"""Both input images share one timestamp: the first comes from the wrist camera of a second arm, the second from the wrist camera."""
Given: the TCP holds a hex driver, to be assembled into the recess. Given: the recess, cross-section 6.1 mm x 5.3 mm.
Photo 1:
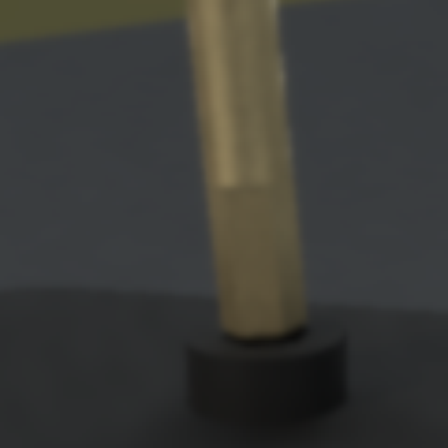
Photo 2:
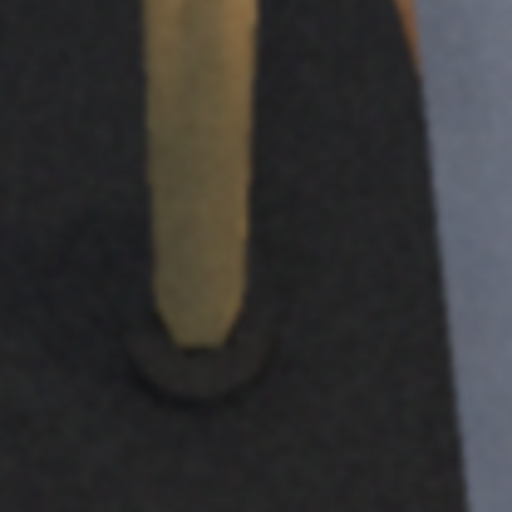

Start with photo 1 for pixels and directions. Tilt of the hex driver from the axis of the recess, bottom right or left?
right
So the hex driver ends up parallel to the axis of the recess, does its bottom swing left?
yes
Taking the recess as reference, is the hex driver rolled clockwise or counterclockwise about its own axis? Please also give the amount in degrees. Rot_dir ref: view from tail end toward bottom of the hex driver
15 degrees clockwise
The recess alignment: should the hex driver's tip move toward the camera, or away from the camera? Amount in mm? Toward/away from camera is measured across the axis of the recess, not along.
0 mm
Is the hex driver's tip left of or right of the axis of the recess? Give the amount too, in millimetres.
0 mm
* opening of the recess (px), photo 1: (265, 333)
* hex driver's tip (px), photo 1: (265, 329)
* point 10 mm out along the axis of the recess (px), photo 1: (260, 182)
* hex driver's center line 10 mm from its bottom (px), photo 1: (249, 177)
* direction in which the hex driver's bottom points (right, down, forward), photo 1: [0.07, 0.97, 0.23]
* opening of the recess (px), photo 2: (199, 307)
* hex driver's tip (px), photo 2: (199, 306)
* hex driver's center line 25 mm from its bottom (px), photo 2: (199, 199)
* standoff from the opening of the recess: 0 mm
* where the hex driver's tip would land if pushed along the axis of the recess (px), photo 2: (199, 307)
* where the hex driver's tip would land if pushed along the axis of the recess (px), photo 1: (265, 333)
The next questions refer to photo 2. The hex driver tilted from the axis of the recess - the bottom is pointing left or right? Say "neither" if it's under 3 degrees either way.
neither
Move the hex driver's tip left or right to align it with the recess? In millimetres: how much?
0 mm
